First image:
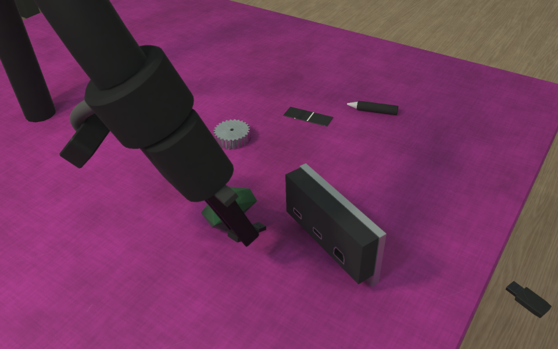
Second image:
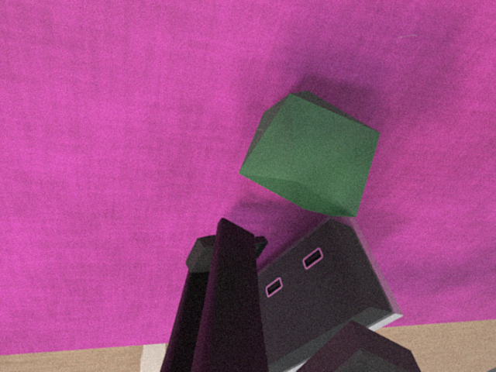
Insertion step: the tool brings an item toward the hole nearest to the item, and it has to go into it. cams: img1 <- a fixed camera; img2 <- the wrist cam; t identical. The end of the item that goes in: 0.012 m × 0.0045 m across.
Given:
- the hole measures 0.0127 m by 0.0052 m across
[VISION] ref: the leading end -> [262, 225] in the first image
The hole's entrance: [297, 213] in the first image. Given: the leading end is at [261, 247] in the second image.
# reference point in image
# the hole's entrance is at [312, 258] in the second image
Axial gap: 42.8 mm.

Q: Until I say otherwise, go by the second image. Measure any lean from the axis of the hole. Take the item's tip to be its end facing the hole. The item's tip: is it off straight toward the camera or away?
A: Away, by 7°.

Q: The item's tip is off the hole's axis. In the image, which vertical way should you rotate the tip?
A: Down
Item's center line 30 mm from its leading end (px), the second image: [211, 253]
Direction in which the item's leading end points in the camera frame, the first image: [0.73, -0.21, 0.65]
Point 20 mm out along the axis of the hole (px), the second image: [288, 250]
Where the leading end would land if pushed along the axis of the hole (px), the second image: [317, 264]

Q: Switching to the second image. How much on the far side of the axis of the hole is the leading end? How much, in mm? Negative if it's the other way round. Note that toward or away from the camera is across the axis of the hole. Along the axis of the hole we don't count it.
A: -5.0

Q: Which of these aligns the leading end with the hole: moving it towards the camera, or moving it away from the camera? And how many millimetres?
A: Away, 5.0 mm
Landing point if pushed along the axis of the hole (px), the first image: [296, 208]
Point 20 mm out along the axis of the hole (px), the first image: [282, 221]
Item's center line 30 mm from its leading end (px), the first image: [239, 234]

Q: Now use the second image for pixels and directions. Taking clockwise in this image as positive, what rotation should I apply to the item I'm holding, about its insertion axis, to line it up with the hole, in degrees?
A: +11°

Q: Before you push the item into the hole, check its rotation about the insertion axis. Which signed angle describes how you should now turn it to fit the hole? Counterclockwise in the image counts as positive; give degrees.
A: -11°

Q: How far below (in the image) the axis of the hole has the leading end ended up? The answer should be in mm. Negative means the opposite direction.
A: 2.4

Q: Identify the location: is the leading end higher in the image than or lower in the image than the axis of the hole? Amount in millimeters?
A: Lower, 2.4 mm
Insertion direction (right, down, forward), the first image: [0.83, -0.38, 0.41]

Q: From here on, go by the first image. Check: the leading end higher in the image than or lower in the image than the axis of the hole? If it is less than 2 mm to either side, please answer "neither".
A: Higher
